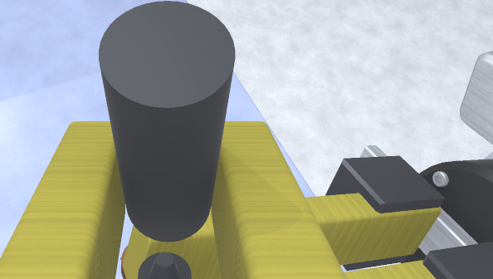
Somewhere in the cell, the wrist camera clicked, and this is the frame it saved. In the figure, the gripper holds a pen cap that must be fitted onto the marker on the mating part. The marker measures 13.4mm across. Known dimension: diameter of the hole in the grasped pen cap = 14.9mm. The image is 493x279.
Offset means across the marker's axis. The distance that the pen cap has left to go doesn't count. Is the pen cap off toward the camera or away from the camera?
away from the camera
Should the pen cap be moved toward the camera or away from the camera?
toward the camera
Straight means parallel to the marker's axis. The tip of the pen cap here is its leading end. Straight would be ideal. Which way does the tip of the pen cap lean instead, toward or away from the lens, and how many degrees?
Away from the lens, 21°
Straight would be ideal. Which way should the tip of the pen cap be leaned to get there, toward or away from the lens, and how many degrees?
Toward the lens, 21°
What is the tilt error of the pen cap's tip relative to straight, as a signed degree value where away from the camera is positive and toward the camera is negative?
+21°
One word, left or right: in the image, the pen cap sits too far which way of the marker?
right
